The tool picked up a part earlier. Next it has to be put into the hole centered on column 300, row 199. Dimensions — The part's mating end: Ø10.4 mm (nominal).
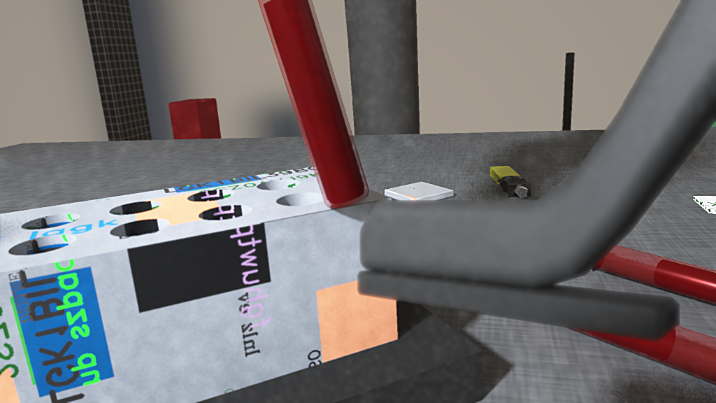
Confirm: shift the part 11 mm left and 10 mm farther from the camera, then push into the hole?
No. Swing the part's top 13 degrees right, pivoting on its lower end. Then make that move, and slide it straight in.
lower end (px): (348, 200)
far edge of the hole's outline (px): (301, 192)
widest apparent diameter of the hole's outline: 49 px
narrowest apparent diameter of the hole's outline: 13 px
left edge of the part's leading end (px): (328, 206)
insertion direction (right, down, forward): [0.06, 0.96, 0.27]
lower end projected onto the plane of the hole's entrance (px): (348, 206)
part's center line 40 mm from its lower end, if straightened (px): (335, 10)
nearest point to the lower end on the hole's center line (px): (300, 193)
